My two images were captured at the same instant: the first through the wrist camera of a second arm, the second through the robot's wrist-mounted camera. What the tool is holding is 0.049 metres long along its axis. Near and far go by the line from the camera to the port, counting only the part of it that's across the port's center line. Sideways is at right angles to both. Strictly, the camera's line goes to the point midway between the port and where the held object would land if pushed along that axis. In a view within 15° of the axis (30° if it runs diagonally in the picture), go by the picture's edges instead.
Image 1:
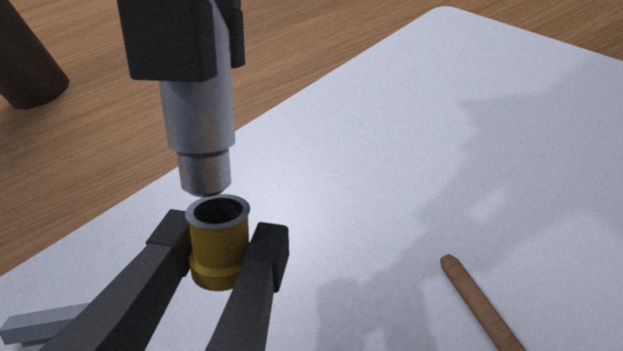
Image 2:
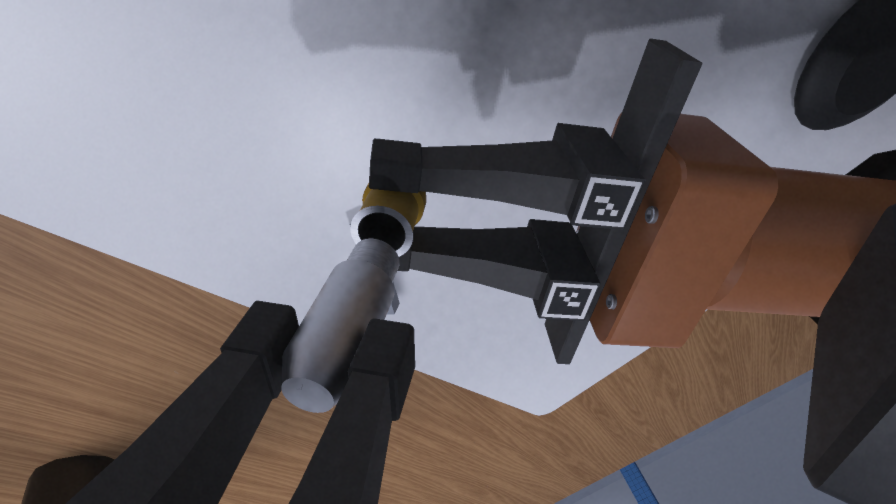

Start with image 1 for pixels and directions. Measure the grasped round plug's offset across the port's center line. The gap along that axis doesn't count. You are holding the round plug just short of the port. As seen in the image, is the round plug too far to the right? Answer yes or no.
No
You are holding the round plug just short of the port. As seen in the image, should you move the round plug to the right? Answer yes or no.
Yes
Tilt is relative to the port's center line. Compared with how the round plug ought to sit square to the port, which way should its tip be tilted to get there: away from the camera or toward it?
Away from the camera
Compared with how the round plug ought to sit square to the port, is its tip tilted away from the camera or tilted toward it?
Toward it
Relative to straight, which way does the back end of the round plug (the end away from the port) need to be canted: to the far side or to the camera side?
Camera side
